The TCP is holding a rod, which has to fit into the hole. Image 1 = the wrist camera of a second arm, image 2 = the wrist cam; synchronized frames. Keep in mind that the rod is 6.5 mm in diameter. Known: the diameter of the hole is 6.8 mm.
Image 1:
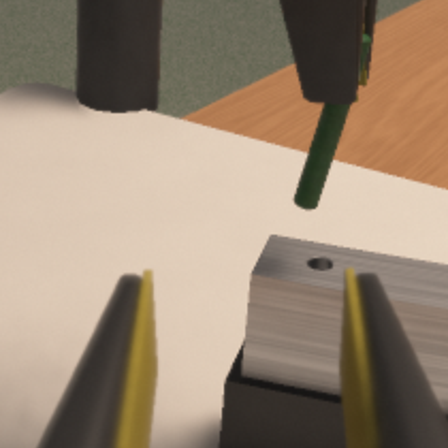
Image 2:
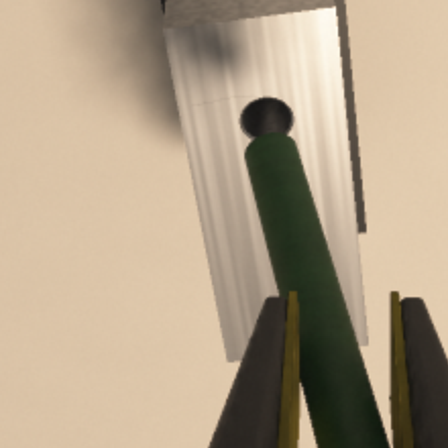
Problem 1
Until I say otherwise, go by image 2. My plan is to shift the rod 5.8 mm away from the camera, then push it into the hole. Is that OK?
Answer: Not yet. Tilt the rod's tail end 7.5° left and 10.2° toward the camera, pivoting on its leading end. Then make that move, and slide it straight in.
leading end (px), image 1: (304, 205)
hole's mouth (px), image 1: (320, 263)
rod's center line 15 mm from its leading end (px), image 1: (321, 152)
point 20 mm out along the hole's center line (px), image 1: (328, 194)
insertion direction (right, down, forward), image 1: [-0.04, 0.94, 0.33]
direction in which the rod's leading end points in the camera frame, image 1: [-0.25, 0.93, 0.27]
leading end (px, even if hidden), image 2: (269, 148)
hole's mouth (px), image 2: (266, 120)
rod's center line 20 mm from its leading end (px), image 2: (305, 275)
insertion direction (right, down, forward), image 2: [-0.04, -0.50, 0.87]
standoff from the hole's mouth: 15.6 mm
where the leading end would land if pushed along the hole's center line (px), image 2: (264, 83)
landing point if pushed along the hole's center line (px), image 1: (298, 258)
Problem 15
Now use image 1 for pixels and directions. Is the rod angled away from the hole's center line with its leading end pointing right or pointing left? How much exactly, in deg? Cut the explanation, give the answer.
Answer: 11.3° left
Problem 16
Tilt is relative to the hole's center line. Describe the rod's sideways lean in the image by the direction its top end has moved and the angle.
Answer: Right, 11.3°
